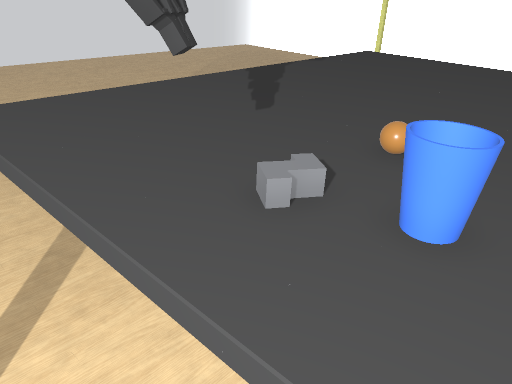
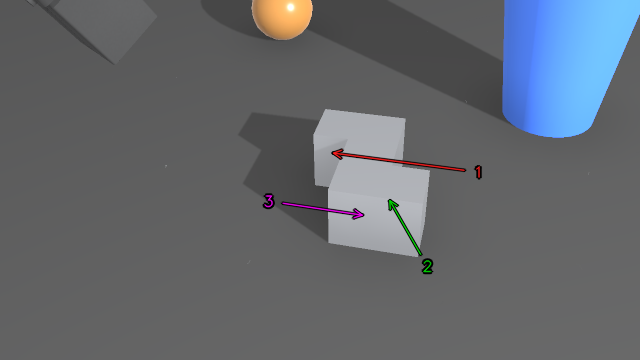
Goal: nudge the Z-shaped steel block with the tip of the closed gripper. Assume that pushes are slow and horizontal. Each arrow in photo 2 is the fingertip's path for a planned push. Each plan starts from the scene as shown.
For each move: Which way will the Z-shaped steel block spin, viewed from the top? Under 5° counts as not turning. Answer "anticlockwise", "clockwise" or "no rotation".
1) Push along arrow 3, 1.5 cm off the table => anticlockwise
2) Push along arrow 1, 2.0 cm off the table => anticlockwise
